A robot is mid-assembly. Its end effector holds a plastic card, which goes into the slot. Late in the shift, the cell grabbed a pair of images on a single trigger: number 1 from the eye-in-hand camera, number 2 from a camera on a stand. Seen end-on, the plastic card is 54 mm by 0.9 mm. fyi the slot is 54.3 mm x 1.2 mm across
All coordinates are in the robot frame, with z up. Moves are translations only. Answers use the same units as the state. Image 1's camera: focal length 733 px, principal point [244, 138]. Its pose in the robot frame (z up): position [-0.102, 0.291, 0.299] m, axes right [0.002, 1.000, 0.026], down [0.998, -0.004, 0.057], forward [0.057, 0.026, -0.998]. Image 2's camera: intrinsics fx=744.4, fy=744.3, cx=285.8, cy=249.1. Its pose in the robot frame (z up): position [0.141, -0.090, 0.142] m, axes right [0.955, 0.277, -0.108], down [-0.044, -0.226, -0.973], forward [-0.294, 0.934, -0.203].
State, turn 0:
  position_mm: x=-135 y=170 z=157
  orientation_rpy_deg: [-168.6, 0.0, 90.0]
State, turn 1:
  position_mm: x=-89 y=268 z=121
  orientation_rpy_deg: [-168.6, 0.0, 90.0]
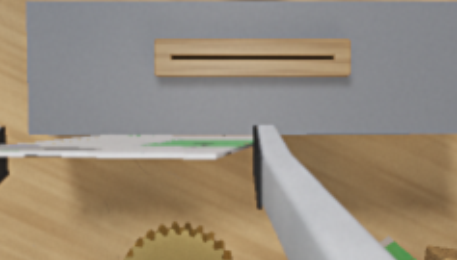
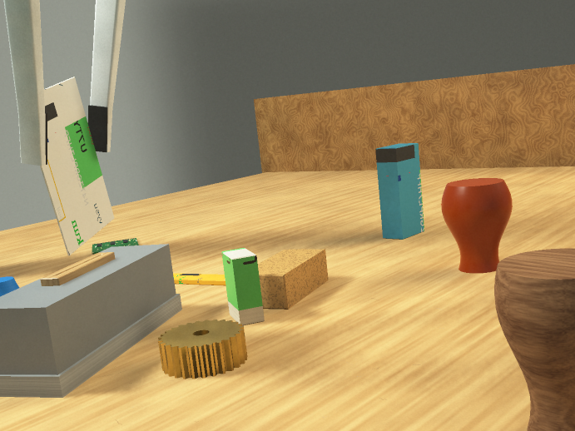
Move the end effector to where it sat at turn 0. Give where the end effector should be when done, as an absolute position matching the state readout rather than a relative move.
x=-135 y=170 z=157
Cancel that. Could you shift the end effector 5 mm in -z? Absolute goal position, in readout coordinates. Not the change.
x=-89 y=268 z=116
